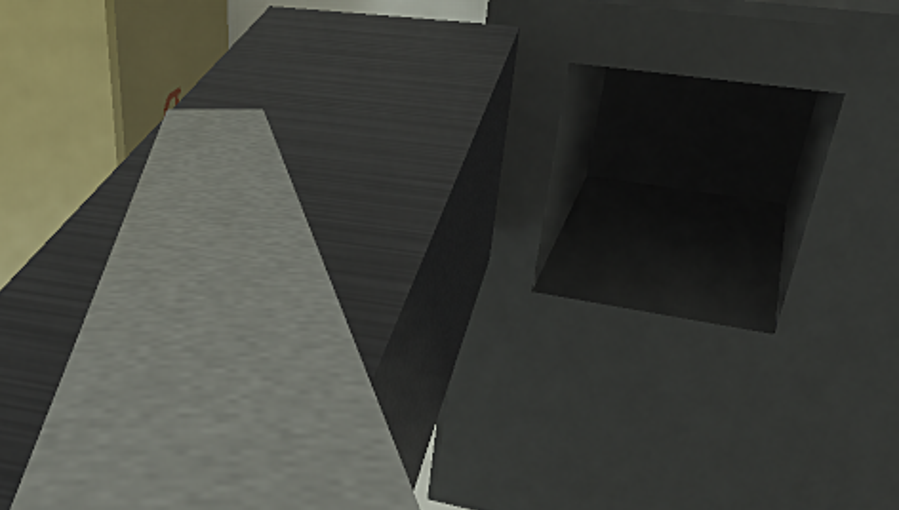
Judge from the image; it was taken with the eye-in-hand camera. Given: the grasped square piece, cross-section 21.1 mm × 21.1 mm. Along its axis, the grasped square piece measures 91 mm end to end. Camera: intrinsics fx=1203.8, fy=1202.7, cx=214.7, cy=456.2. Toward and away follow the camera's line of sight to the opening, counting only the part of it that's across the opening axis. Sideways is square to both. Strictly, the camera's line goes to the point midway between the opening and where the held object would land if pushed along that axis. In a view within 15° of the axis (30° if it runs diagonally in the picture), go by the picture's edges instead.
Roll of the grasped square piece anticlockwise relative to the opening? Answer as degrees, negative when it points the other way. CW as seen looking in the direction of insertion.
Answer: 0
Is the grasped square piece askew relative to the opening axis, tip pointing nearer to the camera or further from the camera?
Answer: nearer
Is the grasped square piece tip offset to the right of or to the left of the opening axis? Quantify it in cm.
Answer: left, 2.46 cm
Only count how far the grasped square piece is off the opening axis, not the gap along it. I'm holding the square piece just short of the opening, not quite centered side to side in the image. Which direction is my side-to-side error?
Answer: Leftward.
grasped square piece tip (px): (383, 136)
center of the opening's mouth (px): (674, 201)
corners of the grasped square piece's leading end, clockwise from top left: (269, 6), (519, 26), (489, 259), (268, 229)
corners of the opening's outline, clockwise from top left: (568, 62), (845, 93), (774, 334), (531, 291)
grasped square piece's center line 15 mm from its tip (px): (342, 209)
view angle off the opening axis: 21°
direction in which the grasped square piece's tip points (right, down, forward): [0.32, -0.58, 0.75]
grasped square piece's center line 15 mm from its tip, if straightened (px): (328, 196)
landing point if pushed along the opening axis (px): (396, 122)
